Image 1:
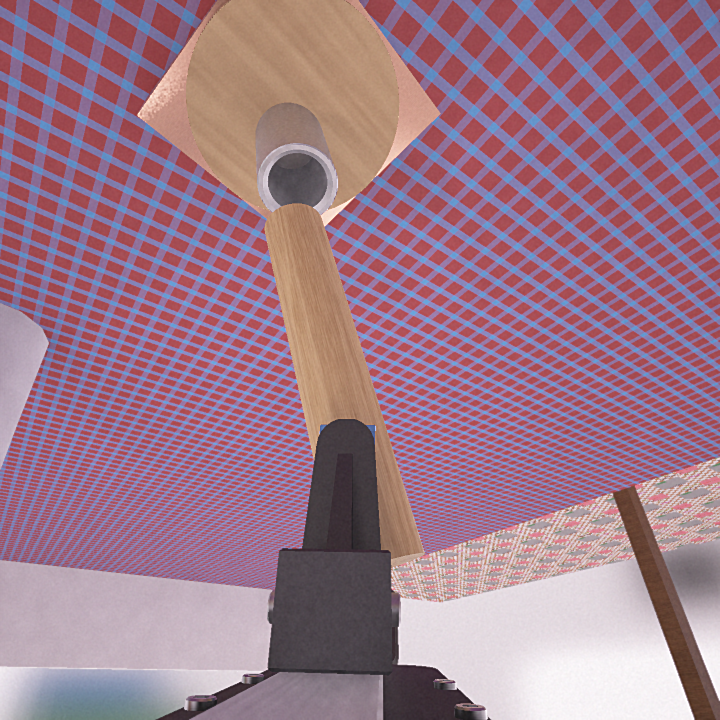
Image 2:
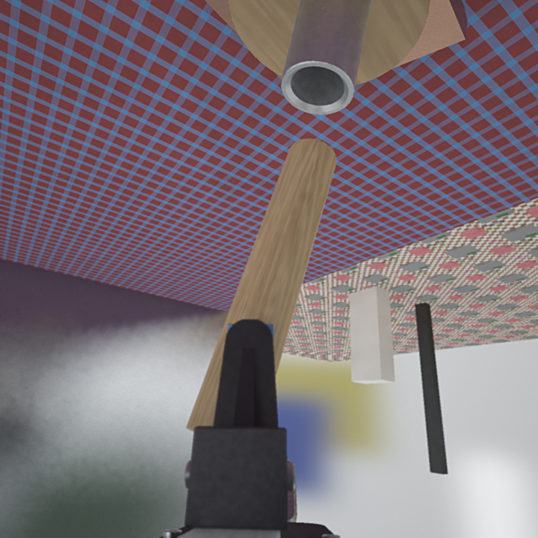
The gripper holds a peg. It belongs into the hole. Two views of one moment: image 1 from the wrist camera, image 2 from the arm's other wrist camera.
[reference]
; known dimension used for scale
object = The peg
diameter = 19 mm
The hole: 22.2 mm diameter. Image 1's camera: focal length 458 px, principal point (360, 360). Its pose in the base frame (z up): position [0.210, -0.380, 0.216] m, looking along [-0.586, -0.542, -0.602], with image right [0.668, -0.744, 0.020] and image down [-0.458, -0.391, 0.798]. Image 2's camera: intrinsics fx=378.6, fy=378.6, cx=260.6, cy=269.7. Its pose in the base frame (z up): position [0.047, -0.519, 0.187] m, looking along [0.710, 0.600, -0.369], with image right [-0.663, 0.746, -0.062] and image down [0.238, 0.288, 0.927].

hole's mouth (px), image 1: (298, 185)
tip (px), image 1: (294, 227)
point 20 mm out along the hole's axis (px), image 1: (303, 210)
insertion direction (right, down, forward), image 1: [-0.17, -0.70, 0.70]
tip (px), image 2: (312, 158)
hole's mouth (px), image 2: (316, 90)
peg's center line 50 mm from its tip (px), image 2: (276, 266)
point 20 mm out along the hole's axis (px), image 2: (307, 133)
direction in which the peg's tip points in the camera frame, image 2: [0.29, -0.84, 0.46]
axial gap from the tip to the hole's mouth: 30.4 mm
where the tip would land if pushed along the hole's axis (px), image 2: (325, 92)
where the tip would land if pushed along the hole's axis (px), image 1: (288, 186)
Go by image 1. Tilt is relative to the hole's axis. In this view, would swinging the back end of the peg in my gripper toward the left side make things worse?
No
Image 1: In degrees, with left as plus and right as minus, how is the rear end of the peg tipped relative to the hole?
-4.0°
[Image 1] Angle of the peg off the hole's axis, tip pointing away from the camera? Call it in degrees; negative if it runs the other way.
-14.8
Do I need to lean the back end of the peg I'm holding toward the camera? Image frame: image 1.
Yes.
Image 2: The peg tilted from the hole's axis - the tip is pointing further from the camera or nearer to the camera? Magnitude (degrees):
further, 14.5°
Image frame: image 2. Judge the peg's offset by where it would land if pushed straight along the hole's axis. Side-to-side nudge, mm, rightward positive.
-3.9 mm
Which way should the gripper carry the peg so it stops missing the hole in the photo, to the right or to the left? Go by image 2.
It should carry it to the left.
